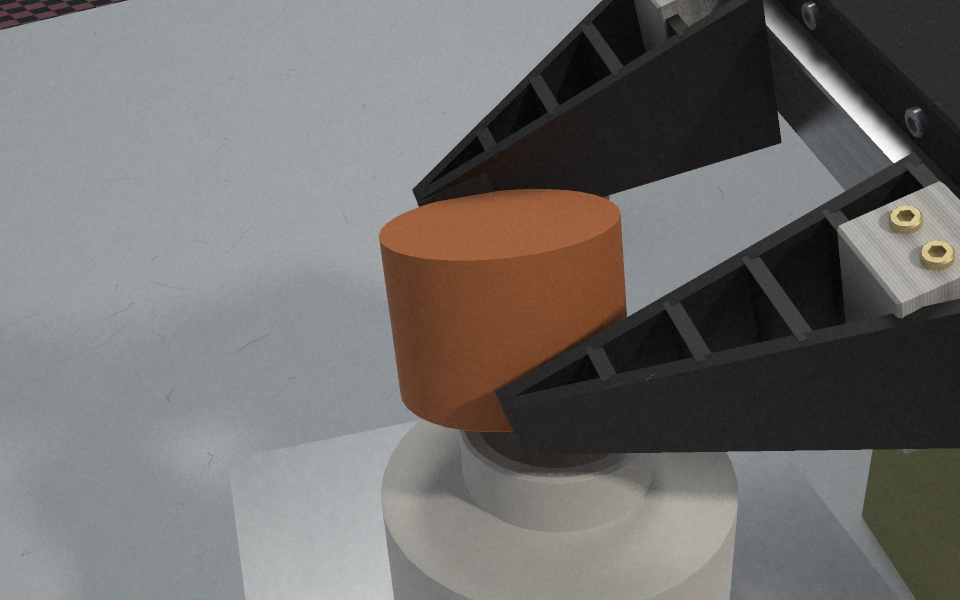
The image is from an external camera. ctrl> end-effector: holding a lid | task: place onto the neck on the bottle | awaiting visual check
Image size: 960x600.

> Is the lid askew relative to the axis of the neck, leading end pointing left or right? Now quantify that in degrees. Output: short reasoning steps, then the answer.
Leading end at [514, 380]
30 mm back along its center line: [499, 223]
If it were straight, that would be at [508, 237]
The difference has a component of 9.6 px left
At about 5.82 px/mm, that's 9.6 / 5.82 = 1.6 mm
Its top leans asin(1.6 / 30) = 3° that way, so its leading end points right
So: 3 degrees right
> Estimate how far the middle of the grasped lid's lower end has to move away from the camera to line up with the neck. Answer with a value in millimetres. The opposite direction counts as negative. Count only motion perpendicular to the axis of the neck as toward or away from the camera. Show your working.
Leading end at [514, 380], neck at [556, 415]
Gap along the axis ≈ 8.6 mm
Pushed straight on, it lands at [516, 417]
Its miss has a component of 1.3 px towards the camera
Scale that way ≈ 3.32 px/mm
Offset = 1.3 / 3.32 = 0.4 mm
So: +0.4
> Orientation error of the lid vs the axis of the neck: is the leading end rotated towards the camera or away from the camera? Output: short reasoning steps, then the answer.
Leading end at [514, 380]
30 mm back along its center line: [499, 223]
If it were straight, that would be at [508, 237]
The difference has a component of 18.0 px away from the camera
At about 2.82 px/mm, that's 18.0 / 2.82 = 6.4 mm
Its top leans asin(6.4 / 30) = 12° that way, so its leading end points towards the camera
So: Towards
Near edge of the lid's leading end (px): [513, 432]
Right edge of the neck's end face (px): [650, 412]
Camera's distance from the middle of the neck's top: 21.8 cm
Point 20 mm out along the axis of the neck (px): [554, 326]
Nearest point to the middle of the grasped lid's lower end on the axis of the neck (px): [555, 377]
